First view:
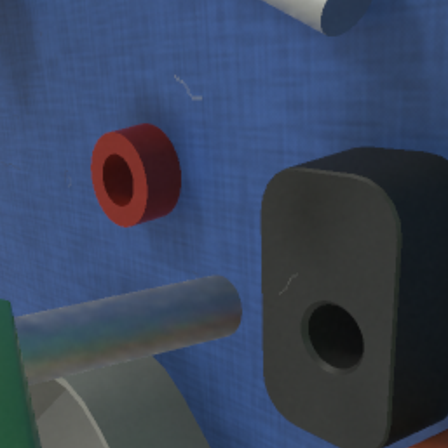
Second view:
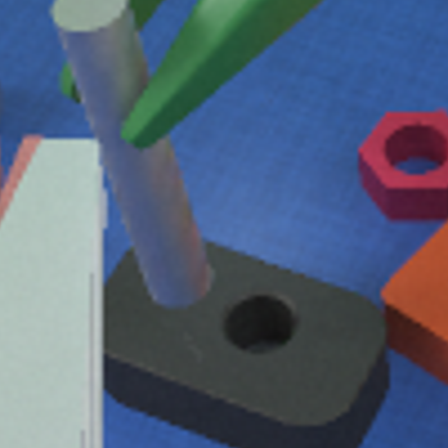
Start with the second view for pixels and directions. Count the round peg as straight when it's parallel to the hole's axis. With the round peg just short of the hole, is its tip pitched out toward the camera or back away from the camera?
Out toward the camera
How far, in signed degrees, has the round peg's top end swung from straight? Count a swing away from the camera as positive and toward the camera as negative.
+3°
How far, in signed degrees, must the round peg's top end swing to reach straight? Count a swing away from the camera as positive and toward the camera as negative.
-3°
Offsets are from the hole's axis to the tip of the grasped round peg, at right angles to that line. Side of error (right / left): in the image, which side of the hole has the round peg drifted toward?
Left
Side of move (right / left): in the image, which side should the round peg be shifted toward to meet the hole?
Right
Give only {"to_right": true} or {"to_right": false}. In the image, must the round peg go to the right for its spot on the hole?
{"to_right": true}
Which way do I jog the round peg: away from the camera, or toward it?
away
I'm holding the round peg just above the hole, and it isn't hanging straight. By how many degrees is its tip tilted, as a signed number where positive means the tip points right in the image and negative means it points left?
5°
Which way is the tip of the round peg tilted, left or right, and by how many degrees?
Right, 5 degrees
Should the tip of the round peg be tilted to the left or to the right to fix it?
The tip should be tilted to the left.
